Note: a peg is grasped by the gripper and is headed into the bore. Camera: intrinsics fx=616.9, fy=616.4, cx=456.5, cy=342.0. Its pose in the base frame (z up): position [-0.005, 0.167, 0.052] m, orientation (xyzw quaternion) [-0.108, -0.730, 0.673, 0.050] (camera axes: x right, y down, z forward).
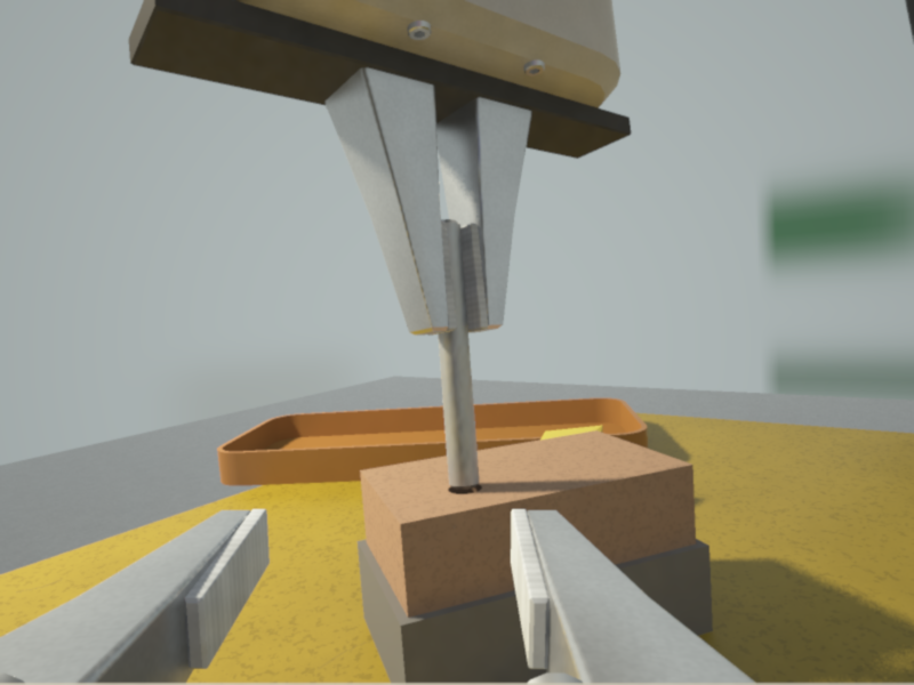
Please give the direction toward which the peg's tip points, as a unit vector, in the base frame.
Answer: [0.02, 0.11, -0.99]
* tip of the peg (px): (464, 486)
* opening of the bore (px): (465, 488)
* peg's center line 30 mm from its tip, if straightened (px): (455, 366)

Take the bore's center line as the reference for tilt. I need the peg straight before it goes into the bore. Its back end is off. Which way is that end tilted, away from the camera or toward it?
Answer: Away from the camera.

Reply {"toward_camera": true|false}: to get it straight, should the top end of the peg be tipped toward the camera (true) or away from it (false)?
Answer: {"toward_camera": true}
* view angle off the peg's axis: 78°
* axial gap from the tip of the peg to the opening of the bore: 0 mm

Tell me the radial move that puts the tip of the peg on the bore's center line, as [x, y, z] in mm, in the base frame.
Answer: [-0.1, 0.1, 0.0]
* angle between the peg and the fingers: 3°
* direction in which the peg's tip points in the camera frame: [0.07, 1.00, -0.02]
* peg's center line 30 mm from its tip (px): (455, 365)
